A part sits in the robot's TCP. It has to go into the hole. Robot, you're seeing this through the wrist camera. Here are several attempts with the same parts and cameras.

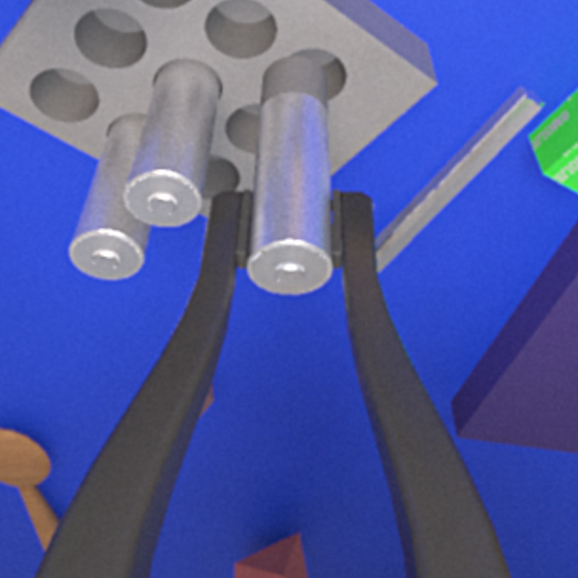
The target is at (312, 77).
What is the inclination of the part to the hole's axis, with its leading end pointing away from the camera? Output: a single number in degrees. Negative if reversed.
-3

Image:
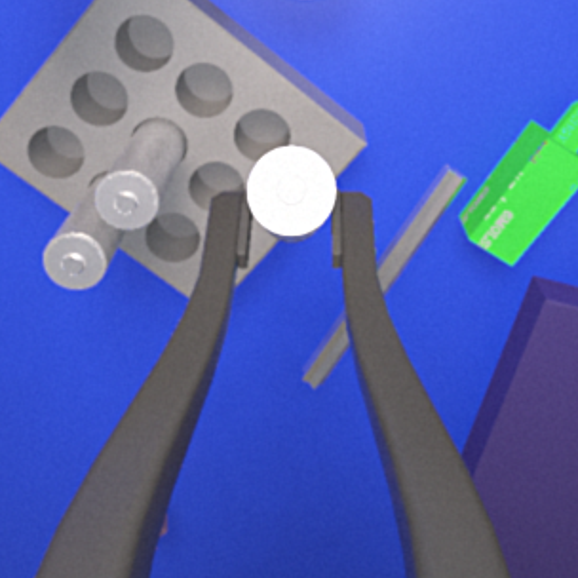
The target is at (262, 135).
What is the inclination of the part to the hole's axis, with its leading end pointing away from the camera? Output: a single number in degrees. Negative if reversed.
30

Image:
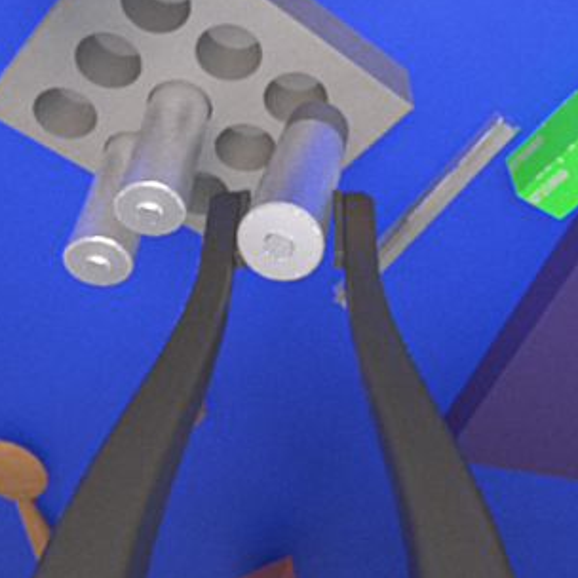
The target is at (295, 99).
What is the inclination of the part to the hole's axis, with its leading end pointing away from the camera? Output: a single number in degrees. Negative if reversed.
16

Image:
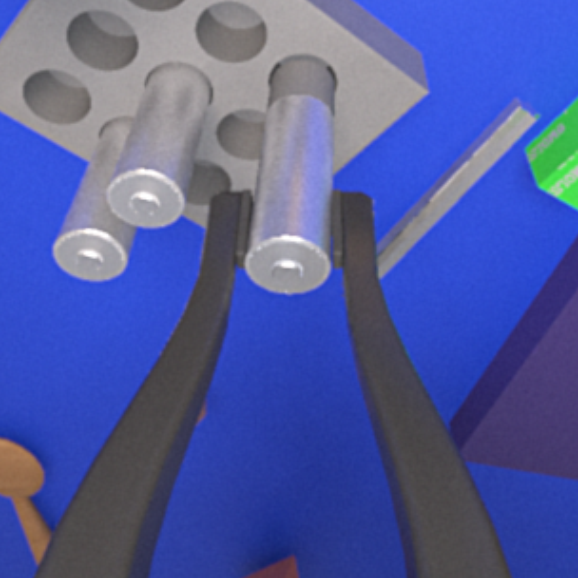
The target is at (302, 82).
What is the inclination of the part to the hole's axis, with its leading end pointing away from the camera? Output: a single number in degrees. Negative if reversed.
-2

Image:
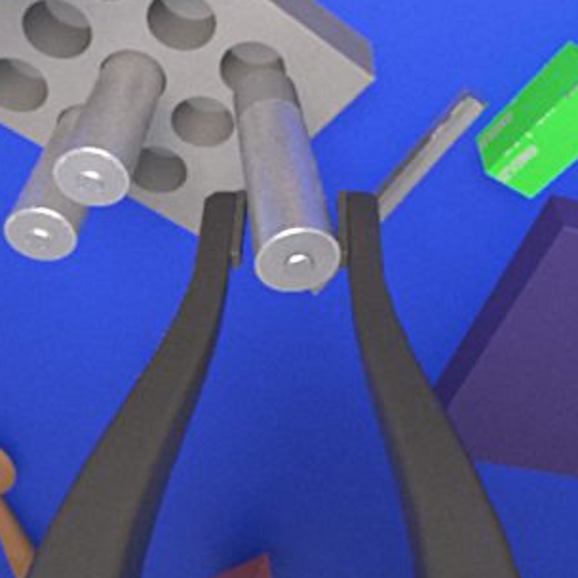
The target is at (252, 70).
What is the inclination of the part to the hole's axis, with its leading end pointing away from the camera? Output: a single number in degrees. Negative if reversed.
2

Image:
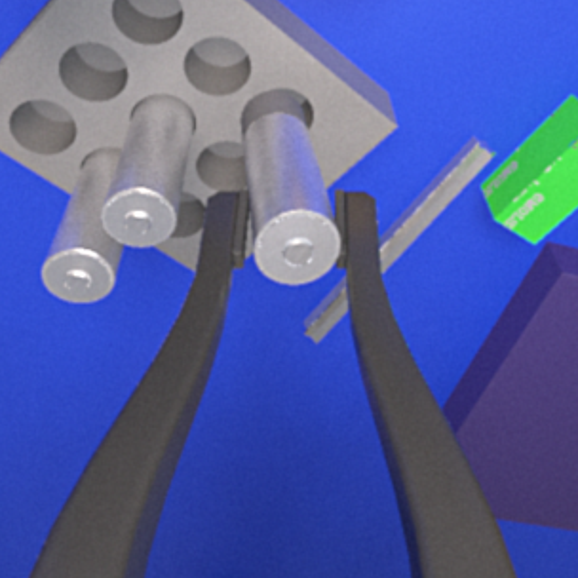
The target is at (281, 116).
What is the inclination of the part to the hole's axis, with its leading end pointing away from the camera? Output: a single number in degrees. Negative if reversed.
7

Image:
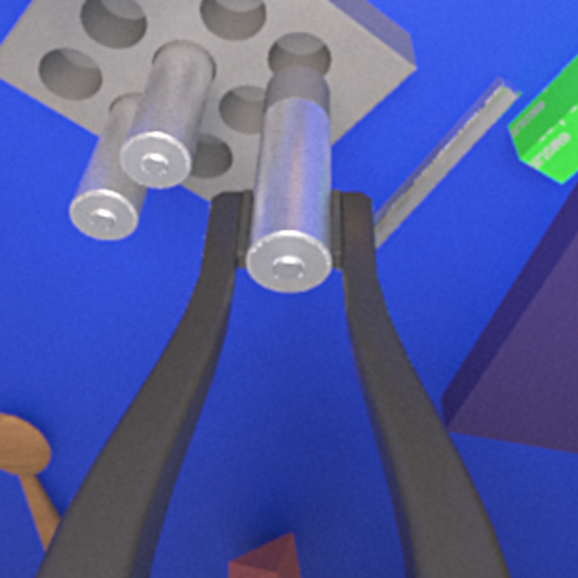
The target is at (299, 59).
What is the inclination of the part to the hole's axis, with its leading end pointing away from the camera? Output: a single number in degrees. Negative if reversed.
0

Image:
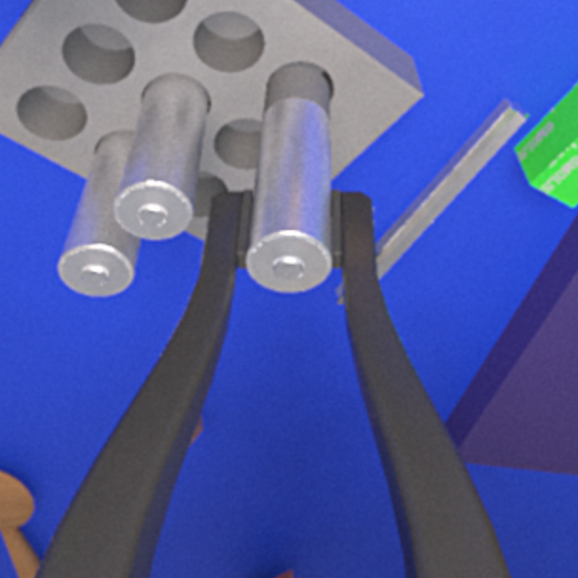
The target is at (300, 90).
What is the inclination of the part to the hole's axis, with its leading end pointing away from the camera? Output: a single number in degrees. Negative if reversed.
0
